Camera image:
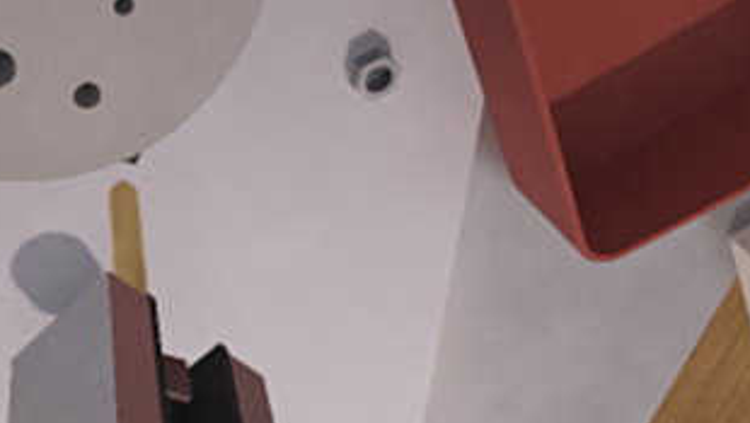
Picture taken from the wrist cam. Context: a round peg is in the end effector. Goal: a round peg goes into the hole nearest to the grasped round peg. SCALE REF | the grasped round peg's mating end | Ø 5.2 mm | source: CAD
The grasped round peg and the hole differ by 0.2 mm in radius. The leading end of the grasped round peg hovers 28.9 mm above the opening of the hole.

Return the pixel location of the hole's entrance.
[87, 95]
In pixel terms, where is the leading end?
[122, 185]
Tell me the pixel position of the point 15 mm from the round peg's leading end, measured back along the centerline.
[126, 235]
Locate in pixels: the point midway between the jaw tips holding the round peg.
[138, 361]
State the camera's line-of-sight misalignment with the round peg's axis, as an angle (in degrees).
32.1
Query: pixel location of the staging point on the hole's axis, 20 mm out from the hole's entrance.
[106, 145]
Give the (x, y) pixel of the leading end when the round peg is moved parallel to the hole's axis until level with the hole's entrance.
[93, 109]
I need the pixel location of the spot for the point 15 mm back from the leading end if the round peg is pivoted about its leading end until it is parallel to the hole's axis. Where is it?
[140, 233]
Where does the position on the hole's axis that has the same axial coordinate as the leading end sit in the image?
[115, 171]
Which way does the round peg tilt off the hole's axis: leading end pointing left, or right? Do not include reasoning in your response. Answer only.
Right
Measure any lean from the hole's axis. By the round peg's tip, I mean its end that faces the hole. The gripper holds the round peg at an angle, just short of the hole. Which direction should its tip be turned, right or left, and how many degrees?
Left, 8.4 degrees
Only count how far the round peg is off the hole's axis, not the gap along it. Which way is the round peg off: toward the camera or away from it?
Away from the camera, 3 mm.
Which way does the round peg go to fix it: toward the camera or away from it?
Toward the camera, 3 mm.
